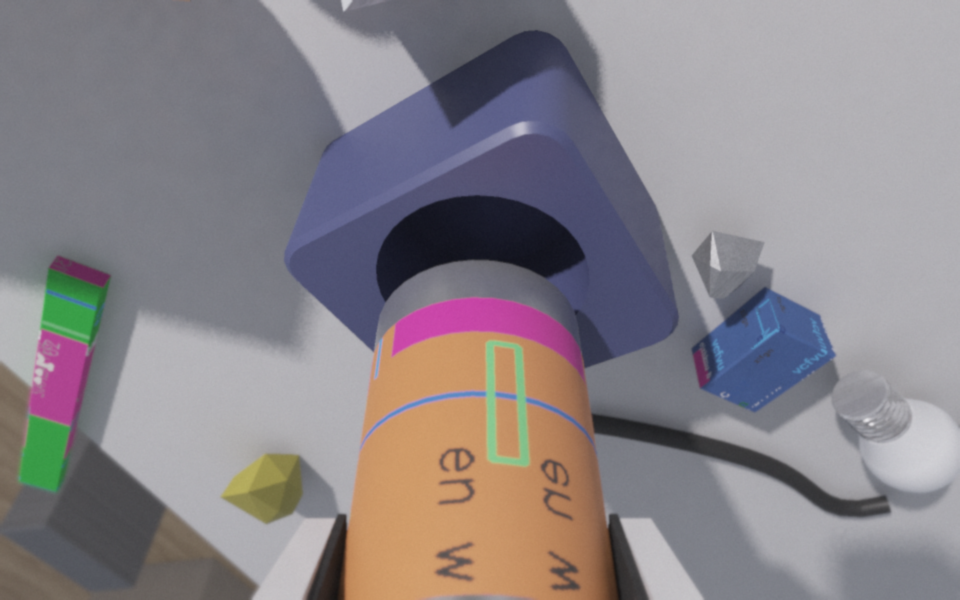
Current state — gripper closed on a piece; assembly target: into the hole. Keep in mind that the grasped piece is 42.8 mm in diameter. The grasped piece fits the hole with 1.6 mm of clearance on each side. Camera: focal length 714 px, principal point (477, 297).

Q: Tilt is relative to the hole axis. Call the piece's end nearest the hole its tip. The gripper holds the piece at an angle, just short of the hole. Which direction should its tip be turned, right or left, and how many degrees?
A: Right, 3 degrees

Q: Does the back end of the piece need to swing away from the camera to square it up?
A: Yes

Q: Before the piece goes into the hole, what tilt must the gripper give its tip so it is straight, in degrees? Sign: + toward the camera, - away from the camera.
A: +2°

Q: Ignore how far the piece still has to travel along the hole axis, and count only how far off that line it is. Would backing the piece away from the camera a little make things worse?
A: Yes

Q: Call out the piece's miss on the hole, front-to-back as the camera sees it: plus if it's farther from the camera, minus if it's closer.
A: +7.7 mm
